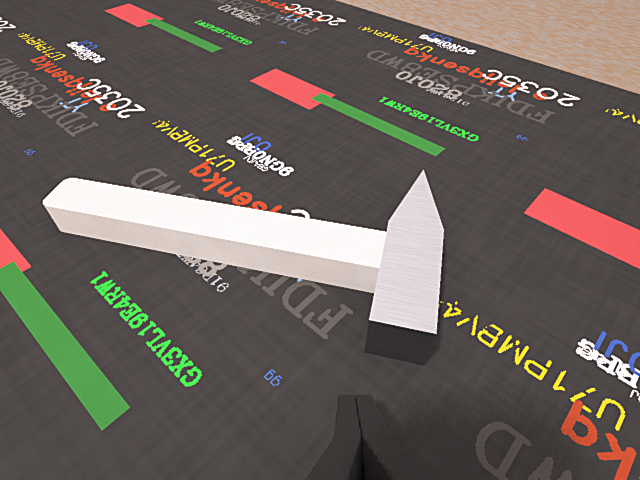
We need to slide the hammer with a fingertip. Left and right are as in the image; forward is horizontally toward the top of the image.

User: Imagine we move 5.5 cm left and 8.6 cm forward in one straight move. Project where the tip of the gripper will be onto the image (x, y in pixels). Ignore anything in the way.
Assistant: (215, 219)

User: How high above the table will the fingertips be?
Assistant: 1.3 cm

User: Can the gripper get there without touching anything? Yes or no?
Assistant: No
